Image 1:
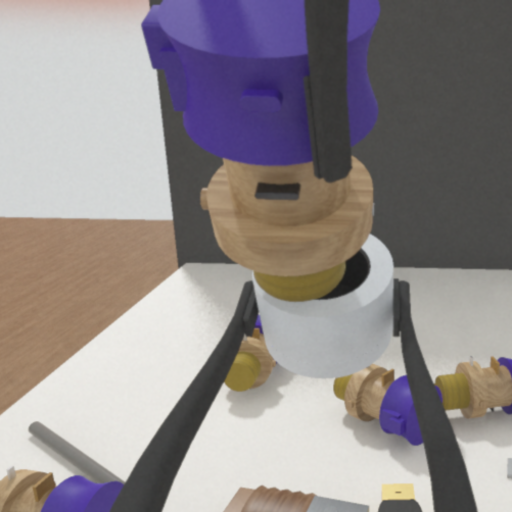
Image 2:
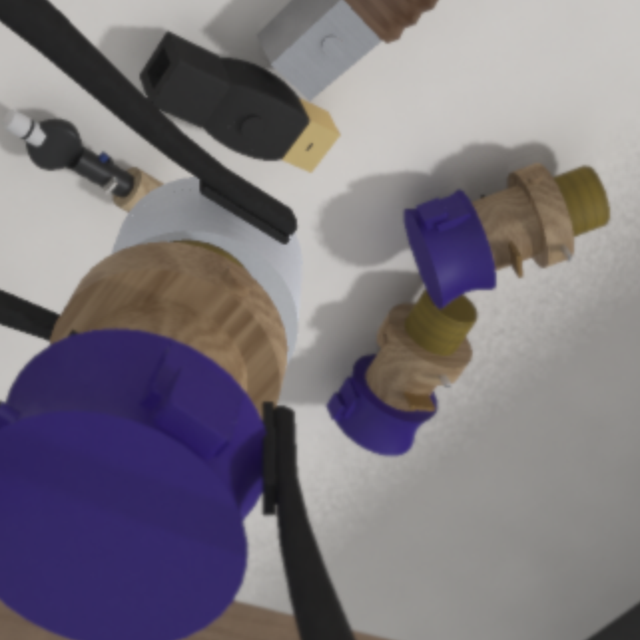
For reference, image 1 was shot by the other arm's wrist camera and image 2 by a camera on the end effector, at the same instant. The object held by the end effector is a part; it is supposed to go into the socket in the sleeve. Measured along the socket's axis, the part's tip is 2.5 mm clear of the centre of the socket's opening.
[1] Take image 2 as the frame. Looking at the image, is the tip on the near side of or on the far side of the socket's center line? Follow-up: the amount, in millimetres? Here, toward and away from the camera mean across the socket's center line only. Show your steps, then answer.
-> Image 2: tip at (194, 297), socket at (195, 324)
Image 1: tip at (299, 269), socket at (323, 266)
Let g be the gap along the axis, d the offset away from image 2's camera, and s the offset to the right in image 2
s ≈ -1.3 mm
In image 2 it looks -5.0 mm out along the axis: 0.51 g + 0.86 d = -5.0
In image 1 it looks -0.2 mm out along the axis: 0.76 g + 0.17 d + 0.63 s = -0.2
Solving: g = 2.4 mm, d = -7.3 mm
Answer: Near side, 7.3 mm
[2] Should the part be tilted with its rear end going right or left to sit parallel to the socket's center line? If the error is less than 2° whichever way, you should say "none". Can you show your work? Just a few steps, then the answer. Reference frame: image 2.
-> Tip at (194, 297)
50 mm back along its center line: (137, 441)
If it were straight, that would be at (160, 447)
The difference has a component of 23.7 px left
At about 6.25 px/mm, that's 23.7 / 6.25 = 3.8 mm
Its rear end leans asin(3.8 / 50) = 4° that way, so its tip points right
Answer: Right
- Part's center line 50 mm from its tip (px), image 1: (283, 116)
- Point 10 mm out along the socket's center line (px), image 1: (320, 240)
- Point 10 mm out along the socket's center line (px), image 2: (189, 350)
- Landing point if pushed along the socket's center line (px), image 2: (195, 291)
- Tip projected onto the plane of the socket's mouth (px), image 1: (300, 276)
